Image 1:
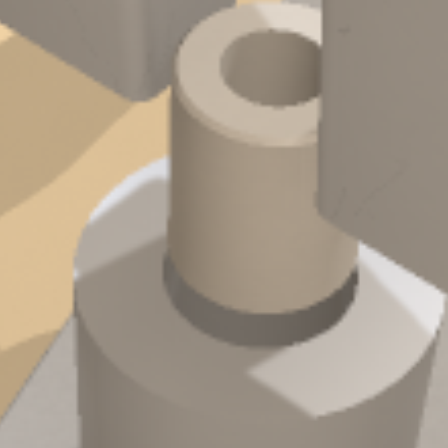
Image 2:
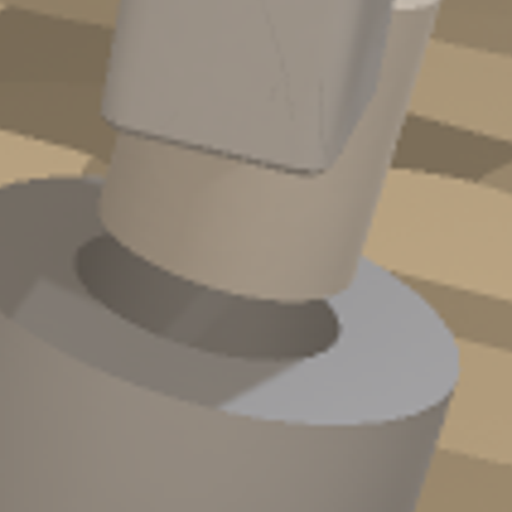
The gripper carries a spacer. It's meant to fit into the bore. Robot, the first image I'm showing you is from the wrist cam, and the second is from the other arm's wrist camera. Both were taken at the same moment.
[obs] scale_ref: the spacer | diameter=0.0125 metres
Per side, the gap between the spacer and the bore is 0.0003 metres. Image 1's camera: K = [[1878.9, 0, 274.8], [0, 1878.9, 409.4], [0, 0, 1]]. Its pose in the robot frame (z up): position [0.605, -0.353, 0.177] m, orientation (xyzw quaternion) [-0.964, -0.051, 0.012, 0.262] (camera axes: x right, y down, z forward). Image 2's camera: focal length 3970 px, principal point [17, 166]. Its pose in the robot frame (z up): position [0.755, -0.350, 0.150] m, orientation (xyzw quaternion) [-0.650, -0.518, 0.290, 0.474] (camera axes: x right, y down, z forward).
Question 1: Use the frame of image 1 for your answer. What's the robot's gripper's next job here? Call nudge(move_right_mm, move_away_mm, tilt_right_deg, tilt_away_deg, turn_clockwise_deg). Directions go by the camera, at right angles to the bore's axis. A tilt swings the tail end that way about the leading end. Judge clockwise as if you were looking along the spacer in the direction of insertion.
nudge(0.0, -0.1, 0, 0, 0)
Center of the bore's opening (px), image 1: [260, 272]
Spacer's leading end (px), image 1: [263, 240]
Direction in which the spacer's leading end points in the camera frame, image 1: [-0.06, 0.61, 0.79]
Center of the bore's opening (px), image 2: [207, 294]
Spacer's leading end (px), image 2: [226, 238]
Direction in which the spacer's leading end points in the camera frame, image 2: [-0.25, 0.90, 0.37]
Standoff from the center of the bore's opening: 3.0 mm
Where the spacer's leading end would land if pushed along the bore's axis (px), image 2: [209, 294]
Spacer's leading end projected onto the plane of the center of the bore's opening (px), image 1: [260, 271]
